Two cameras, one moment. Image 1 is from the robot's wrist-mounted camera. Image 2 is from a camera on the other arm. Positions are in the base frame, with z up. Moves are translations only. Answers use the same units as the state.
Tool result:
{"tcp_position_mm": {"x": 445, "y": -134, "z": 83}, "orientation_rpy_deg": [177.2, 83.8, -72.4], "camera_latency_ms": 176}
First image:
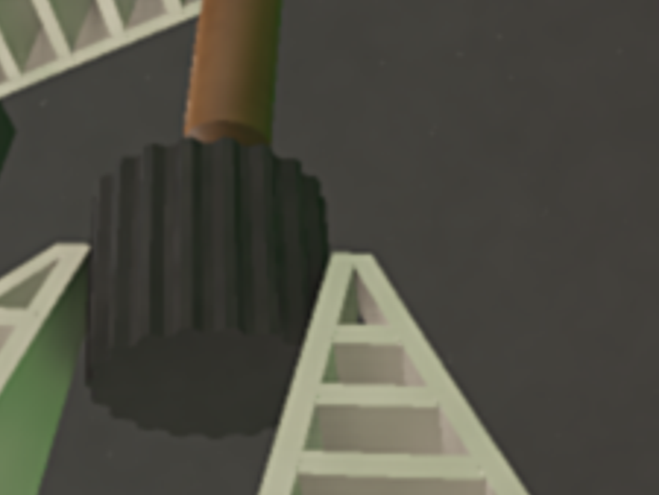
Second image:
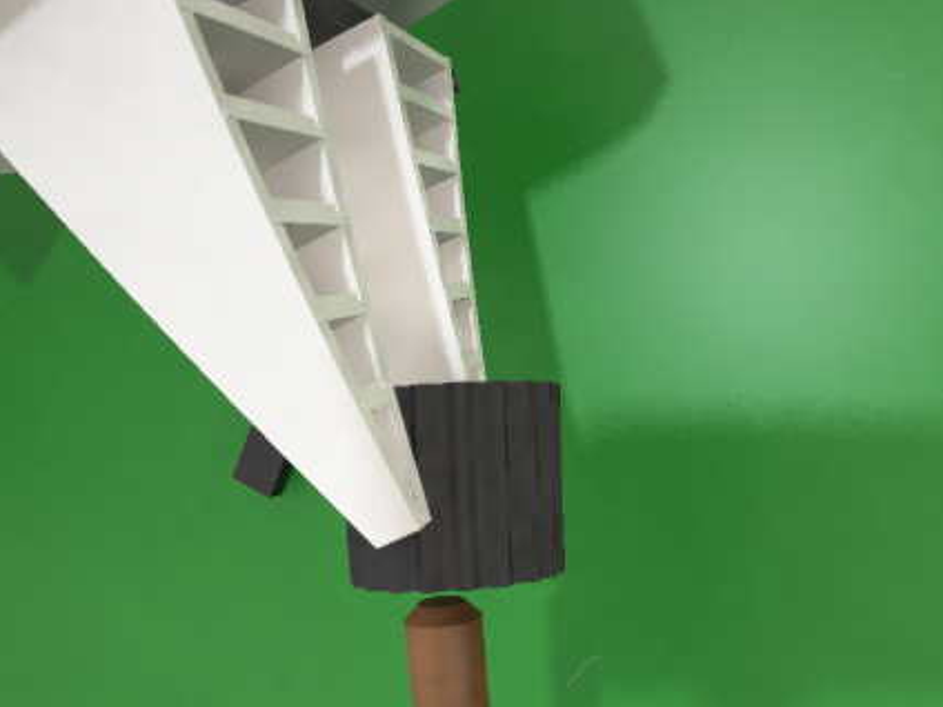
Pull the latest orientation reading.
[177.2, 83.8, -72.4]
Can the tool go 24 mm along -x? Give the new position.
{"x": 421, "y": -134, "z": 83}
